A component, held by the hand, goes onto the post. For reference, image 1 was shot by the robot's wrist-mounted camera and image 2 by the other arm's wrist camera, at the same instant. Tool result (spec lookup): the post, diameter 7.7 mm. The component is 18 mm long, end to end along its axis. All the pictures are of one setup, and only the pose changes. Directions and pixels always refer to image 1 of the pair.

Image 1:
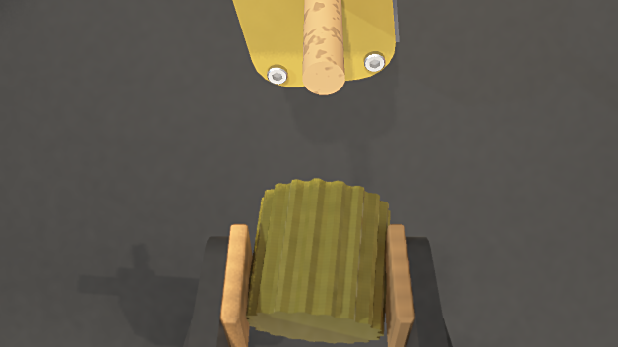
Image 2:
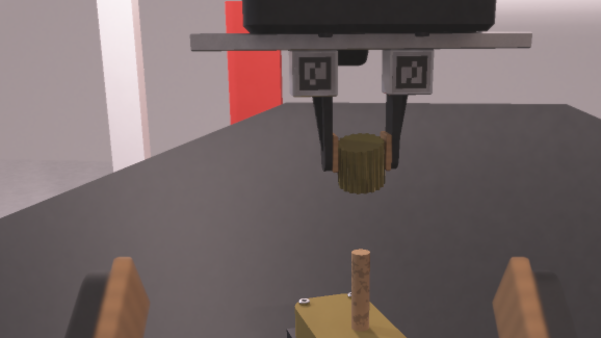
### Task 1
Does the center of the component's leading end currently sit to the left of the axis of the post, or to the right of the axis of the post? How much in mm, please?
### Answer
0 mm
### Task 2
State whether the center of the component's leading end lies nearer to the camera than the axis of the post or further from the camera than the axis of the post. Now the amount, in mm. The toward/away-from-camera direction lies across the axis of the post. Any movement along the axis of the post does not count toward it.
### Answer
0 mm
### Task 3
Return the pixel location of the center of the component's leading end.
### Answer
(325, 207)
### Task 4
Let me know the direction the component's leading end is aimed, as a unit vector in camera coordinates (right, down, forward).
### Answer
[0.10, -0.90, 0.42]

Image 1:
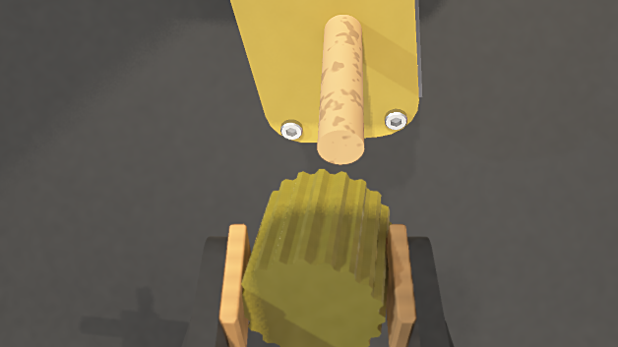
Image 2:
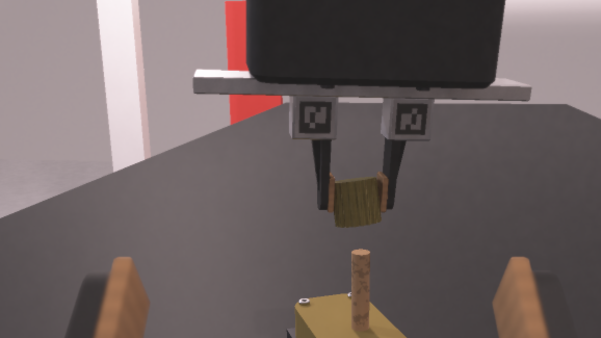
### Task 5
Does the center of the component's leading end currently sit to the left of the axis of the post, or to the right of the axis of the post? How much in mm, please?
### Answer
left, 2 mm
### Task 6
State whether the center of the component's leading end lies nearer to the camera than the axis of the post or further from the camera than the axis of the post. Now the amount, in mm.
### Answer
further, 2 mm
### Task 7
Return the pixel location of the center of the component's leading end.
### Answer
(328, 219)
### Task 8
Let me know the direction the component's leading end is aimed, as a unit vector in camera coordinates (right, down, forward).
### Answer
[0.14, -0.62, 0.77]

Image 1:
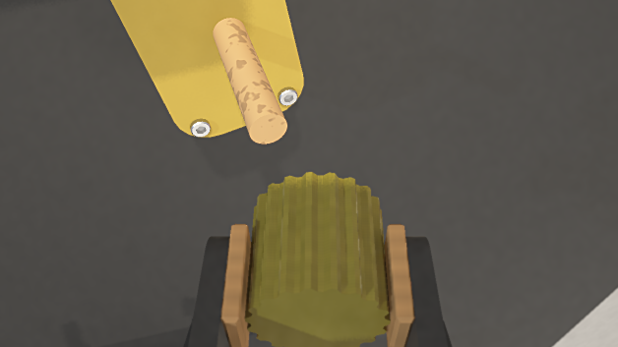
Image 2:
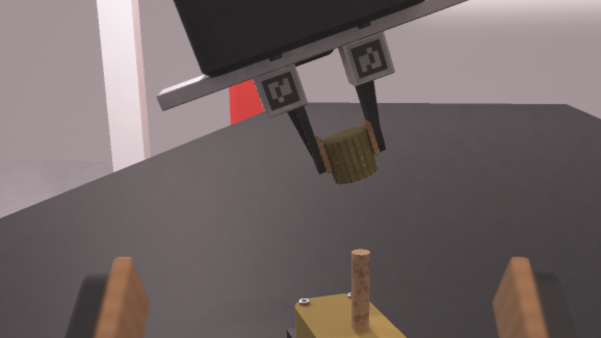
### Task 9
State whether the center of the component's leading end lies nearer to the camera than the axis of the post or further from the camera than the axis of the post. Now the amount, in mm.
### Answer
nearer, 10 mm
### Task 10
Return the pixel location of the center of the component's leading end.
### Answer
(317, 212)
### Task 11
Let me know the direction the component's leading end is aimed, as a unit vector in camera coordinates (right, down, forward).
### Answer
[0.00, -0.78, 0.62]
